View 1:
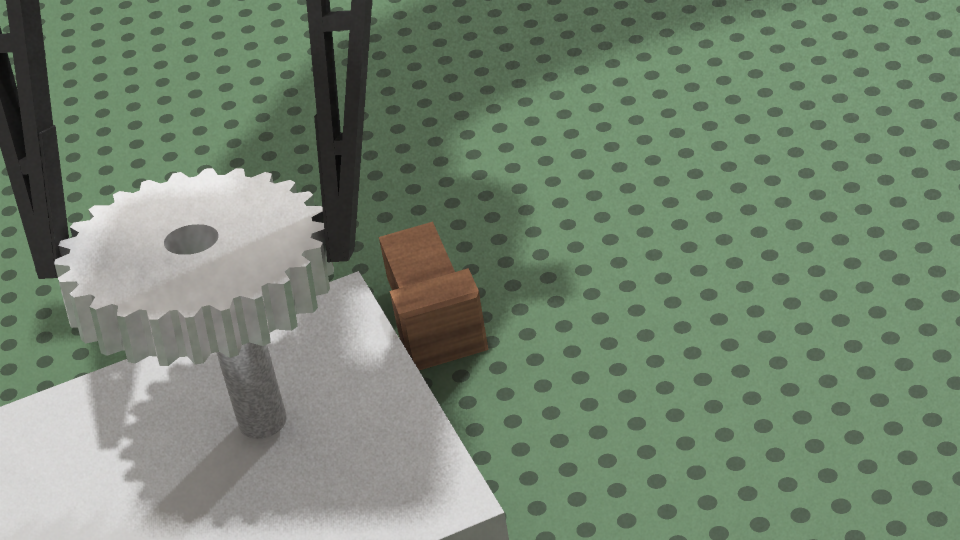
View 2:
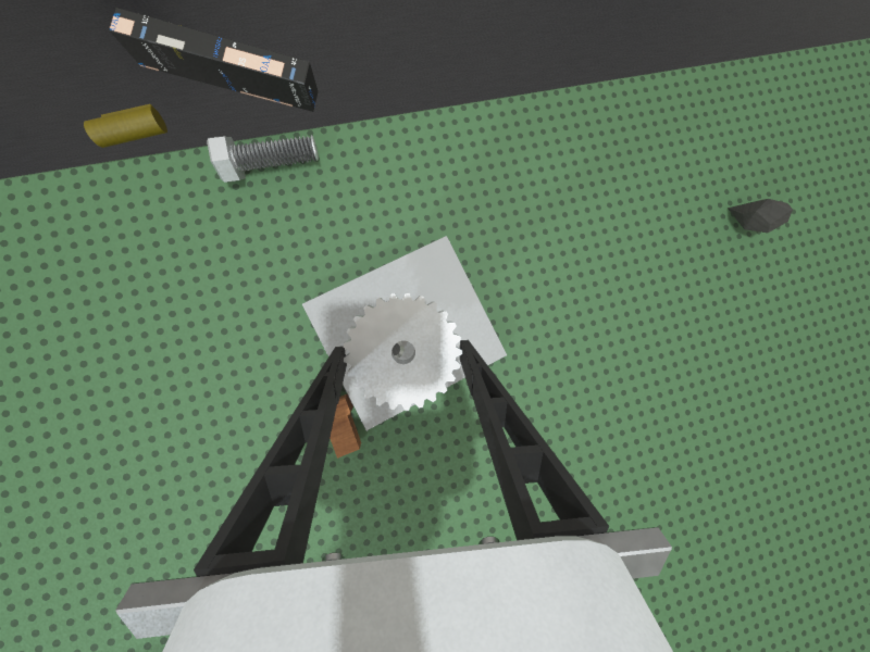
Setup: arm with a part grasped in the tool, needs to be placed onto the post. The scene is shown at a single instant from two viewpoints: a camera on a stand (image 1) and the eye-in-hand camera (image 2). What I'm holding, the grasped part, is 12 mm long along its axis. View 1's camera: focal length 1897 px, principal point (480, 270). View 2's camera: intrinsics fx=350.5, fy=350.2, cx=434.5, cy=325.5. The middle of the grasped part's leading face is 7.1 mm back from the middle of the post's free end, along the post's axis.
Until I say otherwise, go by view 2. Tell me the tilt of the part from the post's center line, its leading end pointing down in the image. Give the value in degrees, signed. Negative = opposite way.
-8
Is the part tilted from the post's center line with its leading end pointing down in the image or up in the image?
up
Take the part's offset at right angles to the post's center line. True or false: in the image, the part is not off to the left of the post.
True
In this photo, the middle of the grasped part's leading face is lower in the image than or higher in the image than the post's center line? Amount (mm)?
0 mm
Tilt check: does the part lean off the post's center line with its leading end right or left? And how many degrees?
right, 1°
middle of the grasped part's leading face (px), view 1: (200, 284)
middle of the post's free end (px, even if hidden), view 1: (229, 306)
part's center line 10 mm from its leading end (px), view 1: (192, 246)
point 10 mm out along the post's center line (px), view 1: (220, 273)
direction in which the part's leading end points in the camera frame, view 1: [0.08, 0.82, 0.56]
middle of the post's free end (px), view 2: (393, 349)
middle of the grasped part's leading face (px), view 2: (403, 348)
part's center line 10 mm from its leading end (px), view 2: (403, 351)
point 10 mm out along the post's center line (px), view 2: (393, 349)
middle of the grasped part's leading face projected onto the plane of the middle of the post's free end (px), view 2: (402, 348)
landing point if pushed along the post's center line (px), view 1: (207, 308)
